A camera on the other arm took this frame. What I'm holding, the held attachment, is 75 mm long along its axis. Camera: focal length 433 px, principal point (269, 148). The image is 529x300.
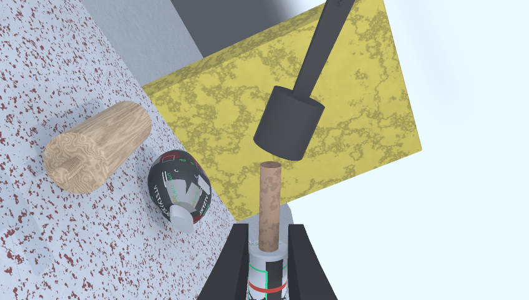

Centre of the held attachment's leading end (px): (277, 148)
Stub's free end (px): (270, 164)
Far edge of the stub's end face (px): (271, 161)
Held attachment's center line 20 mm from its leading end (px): (304, 86)
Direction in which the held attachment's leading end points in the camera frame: [-0.37, 0.89, 0.27]
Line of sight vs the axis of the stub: 71°
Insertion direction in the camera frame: [-0.03, 0.96, 0.29]
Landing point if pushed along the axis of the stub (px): (276, 167)
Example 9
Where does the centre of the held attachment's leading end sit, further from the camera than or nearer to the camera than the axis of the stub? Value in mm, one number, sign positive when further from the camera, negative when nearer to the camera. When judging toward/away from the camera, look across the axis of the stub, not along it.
-2.2
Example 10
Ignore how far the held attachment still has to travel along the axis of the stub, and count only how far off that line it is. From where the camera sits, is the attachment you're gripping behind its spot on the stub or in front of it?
In front
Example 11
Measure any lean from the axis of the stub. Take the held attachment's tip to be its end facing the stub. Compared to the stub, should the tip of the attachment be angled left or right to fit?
Right.
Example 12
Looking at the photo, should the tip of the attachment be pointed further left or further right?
It should be pointed further right.
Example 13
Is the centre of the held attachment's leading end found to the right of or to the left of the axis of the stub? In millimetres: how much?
1.9 mm right
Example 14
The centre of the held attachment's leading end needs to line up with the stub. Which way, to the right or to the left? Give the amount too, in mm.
1.9 mm left
